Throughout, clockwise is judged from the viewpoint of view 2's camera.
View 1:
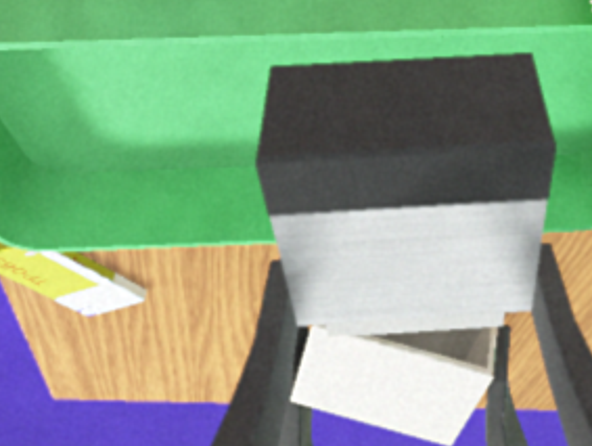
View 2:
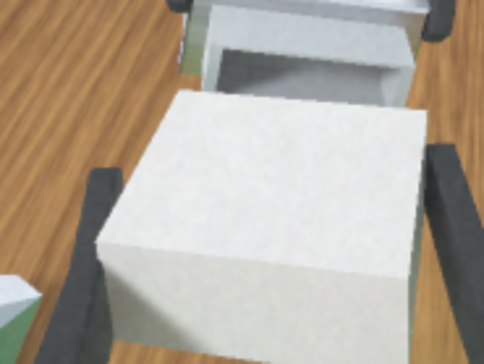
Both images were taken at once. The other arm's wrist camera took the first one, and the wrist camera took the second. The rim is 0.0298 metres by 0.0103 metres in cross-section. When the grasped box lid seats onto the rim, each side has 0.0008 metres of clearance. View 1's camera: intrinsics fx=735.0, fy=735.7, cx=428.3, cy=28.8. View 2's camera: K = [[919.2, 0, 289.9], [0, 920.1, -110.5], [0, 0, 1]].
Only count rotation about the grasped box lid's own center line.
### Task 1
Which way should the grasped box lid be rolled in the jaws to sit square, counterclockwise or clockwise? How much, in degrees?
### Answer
0°

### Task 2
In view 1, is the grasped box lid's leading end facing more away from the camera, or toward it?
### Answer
toward
